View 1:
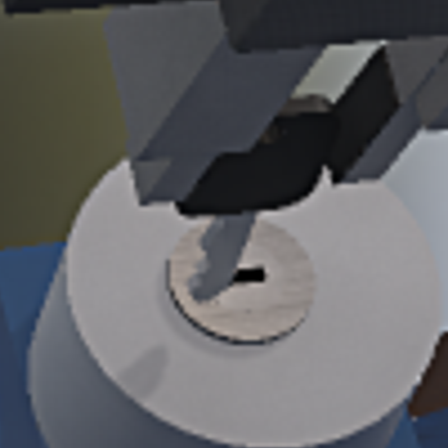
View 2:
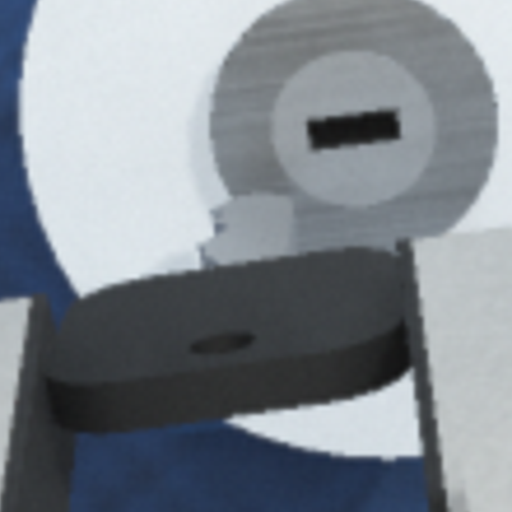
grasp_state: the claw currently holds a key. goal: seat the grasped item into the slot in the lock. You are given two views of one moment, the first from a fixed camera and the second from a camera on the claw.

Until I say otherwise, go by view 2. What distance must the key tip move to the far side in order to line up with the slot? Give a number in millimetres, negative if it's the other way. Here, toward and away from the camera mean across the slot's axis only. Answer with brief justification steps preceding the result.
View 2: tip at [251, 208], slot at [353, 129]
View 1: tip at [200, 297], slot at [243, 276]
Let g be the gap along the axis, d the offset away from view 2's camera, and s the offset to the right in view 2
s ≈ -7.0 mm
In view 2 it looks 6.7 mm out along the axis: 0.32 g + 0.95 d + 0.06 s = 6.7
In view 1 it looks -5.1 mm out along the axis: 0.58 g - 0.77 d + 0.26 s = -5.1
Solving: g = 3.0 mm, d = 6.5 mm
Answer: -6.5
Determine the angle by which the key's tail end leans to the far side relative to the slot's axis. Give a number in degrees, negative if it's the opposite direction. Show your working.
If it were straight, the key would be seen about 21° from end-on
It's seen about 14° from end-on
Its tail end leans 21 - 14 = 7° to the near side, so its tip points to the far side
Answer: -7
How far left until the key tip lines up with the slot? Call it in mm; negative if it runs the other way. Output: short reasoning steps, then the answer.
Tip at [251, 208], slot at [353, 129]
Gap along the axis ≈ 3.0 mm
Pushed straight in, it lands at [254, 194]
Its miss has a component of 89.8 px left
Scale that way ≈ 12.82 px/mm
Offset = 89.8 / 12.82 = 7.0 mm
Answer: -7.0
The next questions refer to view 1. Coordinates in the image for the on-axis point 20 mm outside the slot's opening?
[274, 203]
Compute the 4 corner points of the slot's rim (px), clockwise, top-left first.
[218, 272], [263, 266], [267, 280], [222, 287]
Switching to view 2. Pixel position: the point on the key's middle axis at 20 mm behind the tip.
[240, 280]
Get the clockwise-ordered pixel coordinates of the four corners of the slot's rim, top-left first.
[305, 119], [397, 107], [401, 139], [310, 151]
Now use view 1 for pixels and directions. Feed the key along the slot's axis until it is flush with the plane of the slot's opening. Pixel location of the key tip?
[196, 308]
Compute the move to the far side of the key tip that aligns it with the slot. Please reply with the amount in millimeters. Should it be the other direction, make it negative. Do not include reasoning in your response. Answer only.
8.3
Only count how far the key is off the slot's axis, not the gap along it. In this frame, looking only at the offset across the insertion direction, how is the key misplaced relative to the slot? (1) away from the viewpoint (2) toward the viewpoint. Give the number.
2
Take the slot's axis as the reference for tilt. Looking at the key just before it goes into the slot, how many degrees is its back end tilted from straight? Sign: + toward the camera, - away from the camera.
-7°
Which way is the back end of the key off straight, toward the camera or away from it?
Away from the camera, by 7°.
